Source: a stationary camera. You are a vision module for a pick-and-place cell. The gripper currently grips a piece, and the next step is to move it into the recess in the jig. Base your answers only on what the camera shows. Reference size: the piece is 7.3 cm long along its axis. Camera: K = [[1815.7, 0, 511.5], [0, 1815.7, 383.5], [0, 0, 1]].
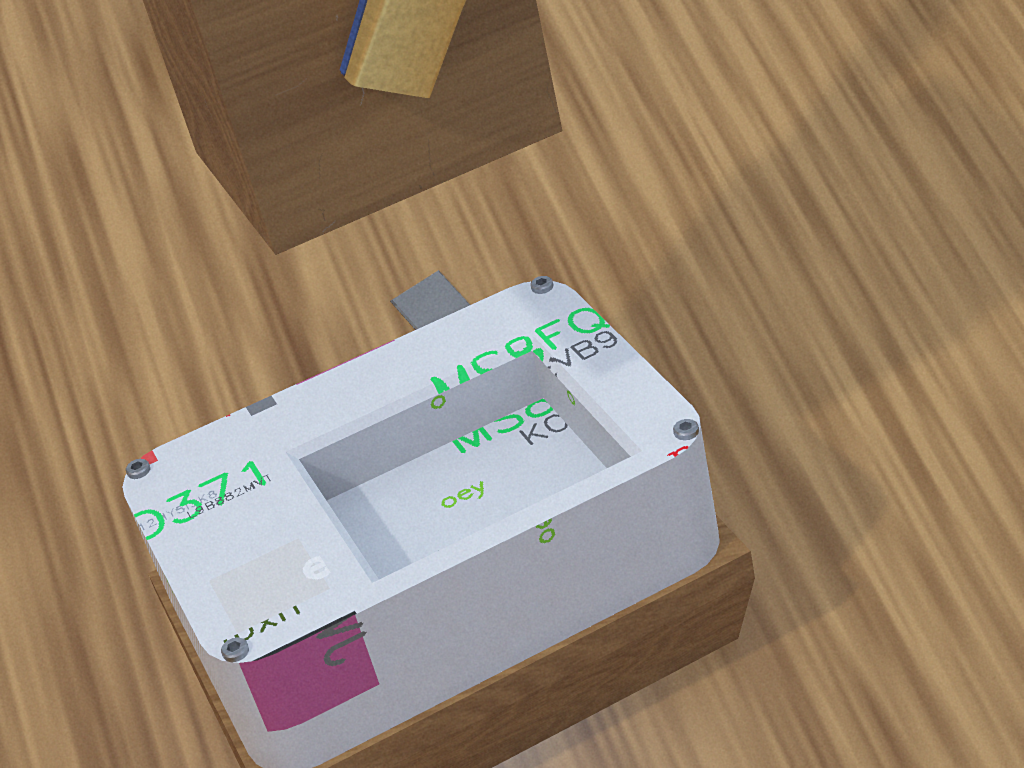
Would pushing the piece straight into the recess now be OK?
Yes. It's lined up and straight, so push it straight in.
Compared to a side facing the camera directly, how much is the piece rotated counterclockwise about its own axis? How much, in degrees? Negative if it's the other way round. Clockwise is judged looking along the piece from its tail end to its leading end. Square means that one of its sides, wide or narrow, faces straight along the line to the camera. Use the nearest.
15
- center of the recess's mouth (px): (458, 451)
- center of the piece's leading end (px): (374, 142)
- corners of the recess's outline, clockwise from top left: (296, 452), (530, 344), (629, 450), (377, 573)
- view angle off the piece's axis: 61°
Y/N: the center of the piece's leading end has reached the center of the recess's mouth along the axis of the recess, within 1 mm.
no
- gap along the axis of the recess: 80.3 mm
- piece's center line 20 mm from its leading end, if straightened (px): (348, 52)
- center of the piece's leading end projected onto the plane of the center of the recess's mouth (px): (460, 451)
